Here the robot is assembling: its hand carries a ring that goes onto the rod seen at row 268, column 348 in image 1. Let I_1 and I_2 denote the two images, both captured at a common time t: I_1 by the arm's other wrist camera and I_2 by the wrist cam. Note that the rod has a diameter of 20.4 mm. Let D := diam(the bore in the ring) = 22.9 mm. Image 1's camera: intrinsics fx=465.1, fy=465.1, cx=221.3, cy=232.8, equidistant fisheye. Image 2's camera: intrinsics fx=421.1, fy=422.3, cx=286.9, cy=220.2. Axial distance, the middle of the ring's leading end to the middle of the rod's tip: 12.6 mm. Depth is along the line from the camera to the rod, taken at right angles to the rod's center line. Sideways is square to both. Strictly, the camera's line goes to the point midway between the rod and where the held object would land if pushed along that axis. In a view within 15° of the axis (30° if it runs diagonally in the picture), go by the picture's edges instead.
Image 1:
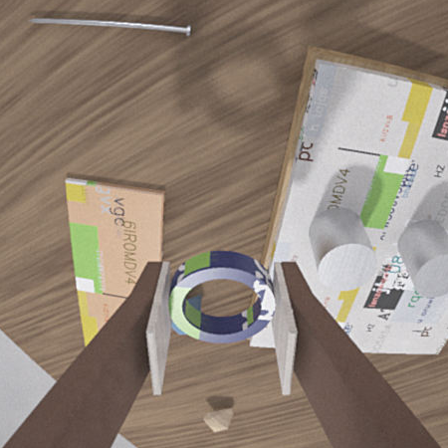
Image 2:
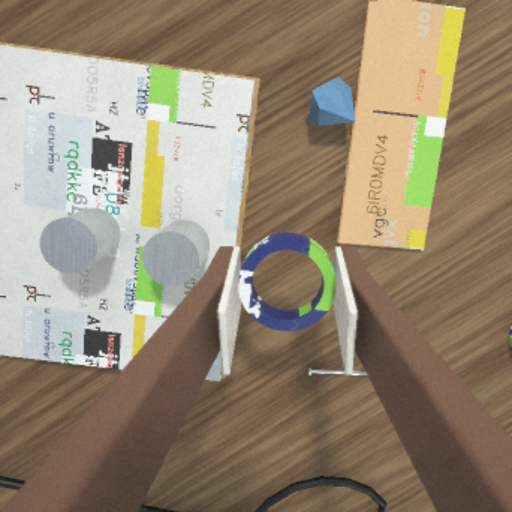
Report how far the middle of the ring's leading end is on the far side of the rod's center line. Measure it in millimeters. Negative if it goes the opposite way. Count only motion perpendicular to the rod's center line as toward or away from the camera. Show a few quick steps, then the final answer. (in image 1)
Image 1: leading end at (221, 290), rod at (348, 268)
Image 2: leading end at (287, 277), rod at (170, 259)
Let g be the gap along the axis, d the offset away from image 1's camera, and s the offset to the right in image 1
s ≈ -40.3 mm
In image 1 it looks -5.2 mm out along the axis: 0.68 g + 0.72 d + 0.14 s = -5.2
In image 2 it looks -20.5 mm out along the axis: 0.38 g - 0.51 d + 0.77 s = -20.5
Solving: g = 12.6 mm, d = -11.3 mm
Answer: -11.3
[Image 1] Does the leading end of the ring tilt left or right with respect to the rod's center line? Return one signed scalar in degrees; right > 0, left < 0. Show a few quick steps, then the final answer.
Leading end at (221, 290)
10 mm back along its center line: (221, 314)
If it were straight, that would be at (221, 314)
The difference has a component of 0.0 px left
At about 3.5 px/mm, that's 0.0 / 3.5 = 0.0 mm
Its tail end leans asin(0.0 / 10) = 0° that way
Answer: 0
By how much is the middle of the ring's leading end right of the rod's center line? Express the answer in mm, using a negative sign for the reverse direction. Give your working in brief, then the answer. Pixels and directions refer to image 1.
Leading end at (221, 290), rod at (348, 268)
Gap along the axis ≈ 12.6 mm
Pushed straight on, it lands at (221, 263)
Its miss has a component of 124.4 px left
Scale that way ≈ 3.09 px/mm
Offset = 124.4 / 3.09 = 40.3 mm
Answer: -40.3
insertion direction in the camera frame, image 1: [0.00, -0.59, 0.81]
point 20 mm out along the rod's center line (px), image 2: (153, 277)
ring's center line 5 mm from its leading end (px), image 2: (287, 282)
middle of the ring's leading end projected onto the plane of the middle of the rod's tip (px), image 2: (287, 265)
